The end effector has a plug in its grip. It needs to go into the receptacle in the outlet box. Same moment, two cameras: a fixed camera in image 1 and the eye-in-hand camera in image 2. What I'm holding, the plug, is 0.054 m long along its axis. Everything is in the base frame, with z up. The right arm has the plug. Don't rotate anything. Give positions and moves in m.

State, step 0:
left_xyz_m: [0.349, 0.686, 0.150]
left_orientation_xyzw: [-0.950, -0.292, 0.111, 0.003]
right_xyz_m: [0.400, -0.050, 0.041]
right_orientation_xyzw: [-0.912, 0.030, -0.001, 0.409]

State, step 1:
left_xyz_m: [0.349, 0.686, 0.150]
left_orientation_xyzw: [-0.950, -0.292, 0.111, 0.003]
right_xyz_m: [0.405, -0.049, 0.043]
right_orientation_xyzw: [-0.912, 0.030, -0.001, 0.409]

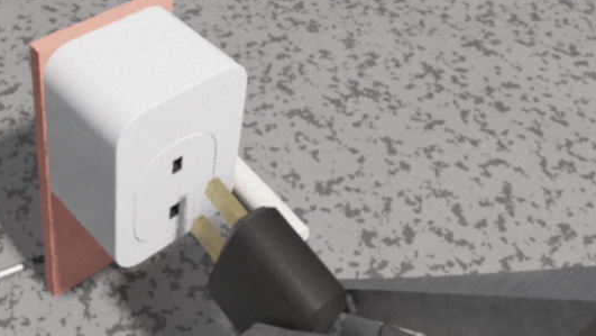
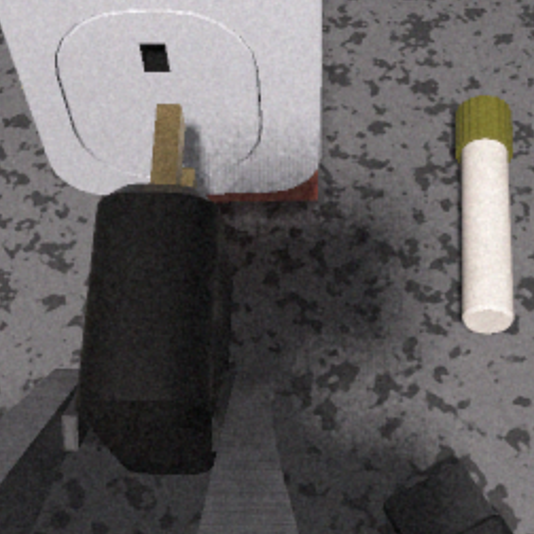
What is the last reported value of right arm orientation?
[-0.912, 0.030, -0.001, 0.409]
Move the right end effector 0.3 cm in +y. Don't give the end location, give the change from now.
[0.000, 0.003, 0.000]
